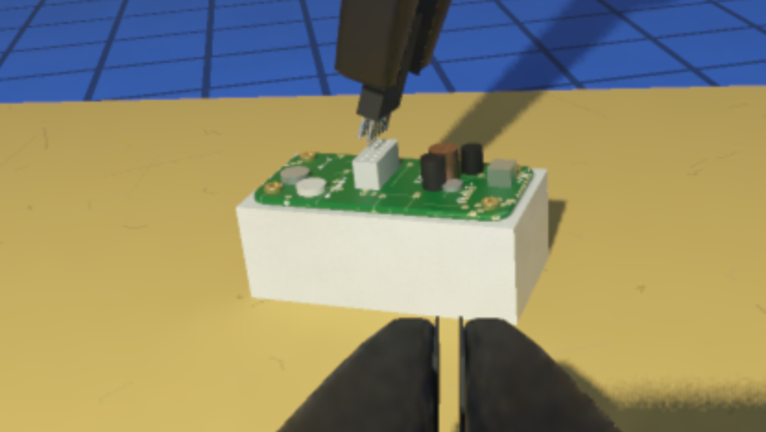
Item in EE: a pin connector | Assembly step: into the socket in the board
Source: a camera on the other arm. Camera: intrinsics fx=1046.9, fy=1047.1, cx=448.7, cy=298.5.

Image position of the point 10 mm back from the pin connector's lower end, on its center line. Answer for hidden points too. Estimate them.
(380, 99)

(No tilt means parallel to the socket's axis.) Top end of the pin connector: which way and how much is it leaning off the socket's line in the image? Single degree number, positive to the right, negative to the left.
18°

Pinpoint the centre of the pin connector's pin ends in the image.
(372, 134)

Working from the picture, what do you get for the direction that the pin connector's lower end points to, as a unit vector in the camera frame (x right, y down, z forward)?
[-0.26, 0.85, 0.46]

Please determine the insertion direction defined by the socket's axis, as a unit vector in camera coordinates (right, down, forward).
[0.06, 0.87, 0.49]

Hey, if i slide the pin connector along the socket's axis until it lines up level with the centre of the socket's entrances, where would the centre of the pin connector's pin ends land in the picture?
(373, 148)

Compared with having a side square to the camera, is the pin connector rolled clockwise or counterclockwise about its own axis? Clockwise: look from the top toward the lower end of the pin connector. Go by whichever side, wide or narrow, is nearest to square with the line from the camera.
clockwise

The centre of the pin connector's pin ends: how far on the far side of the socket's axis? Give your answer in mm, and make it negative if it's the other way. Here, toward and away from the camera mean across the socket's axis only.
1.8

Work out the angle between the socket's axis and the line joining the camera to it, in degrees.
69

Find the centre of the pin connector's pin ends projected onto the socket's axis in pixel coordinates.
(374, 136)

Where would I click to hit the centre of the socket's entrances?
(375, 150)
